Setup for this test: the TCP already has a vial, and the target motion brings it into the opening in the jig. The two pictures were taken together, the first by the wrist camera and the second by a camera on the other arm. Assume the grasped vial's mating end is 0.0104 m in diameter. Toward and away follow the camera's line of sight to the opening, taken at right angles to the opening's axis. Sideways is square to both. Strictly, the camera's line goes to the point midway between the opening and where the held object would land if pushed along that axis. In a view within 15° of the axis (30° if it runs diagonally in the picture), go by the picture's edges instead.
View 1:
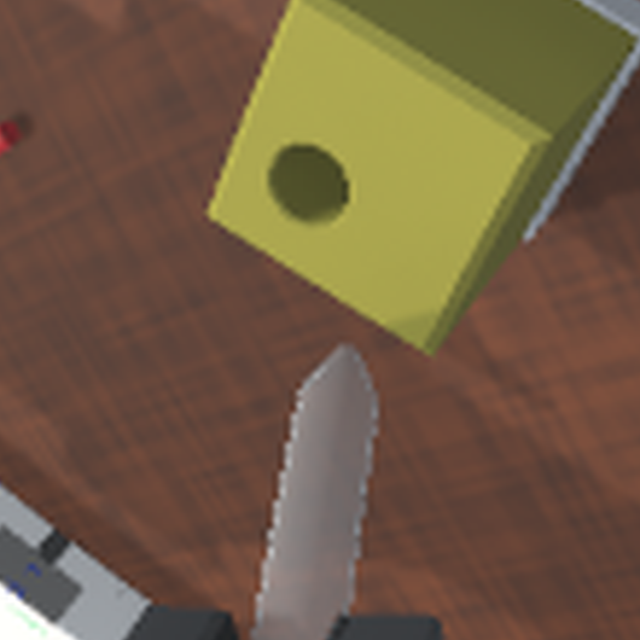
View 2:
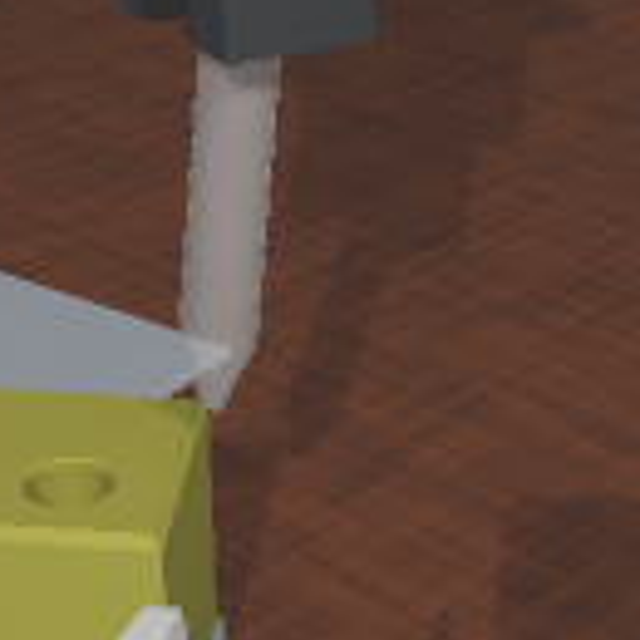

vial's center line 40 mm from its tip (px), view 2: (235, 107)
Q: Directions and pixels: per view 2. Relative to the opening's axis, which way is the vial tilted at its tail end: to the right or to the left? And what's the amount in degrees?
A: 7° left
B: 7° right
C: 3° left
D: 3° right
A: B
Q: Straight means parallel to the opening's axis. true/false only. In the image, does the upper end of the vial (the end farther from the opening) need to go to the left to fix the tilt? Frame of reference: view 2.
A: true
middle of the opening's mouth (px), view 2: (68, 481)
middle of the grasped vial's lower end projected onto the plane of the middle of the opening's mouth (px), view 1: (360, 337)
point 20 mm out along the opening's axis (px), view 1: (231, 259)
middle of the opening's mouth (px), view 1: (309, 186)
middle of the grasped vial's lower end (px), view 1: (348, 351)
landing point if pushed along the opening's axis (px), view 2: (212, 432)
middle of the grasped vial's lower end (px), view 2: (211, 408)
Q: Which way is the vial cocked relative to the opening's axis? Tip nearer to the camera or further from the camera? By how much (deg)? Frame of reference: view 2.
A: nearer, 18°
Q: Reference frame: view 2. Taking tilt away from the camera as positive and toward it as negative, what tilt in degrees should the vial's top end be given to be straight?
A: -18°
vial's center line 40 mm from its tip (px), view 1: (305, 601)
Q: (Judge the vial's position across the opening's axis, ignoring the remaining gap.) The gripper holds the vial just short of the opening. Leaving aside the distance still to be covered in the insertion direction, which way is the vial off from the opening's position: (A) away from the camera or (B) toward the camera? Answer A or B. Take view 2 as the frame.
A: A
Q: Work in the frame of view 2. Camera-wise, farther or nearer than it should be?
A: Farther
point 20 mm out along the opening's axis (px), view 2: (56, 345)
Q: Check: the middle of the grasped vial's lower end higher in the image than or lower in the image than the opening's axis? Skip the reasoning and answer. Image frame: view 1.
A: lower
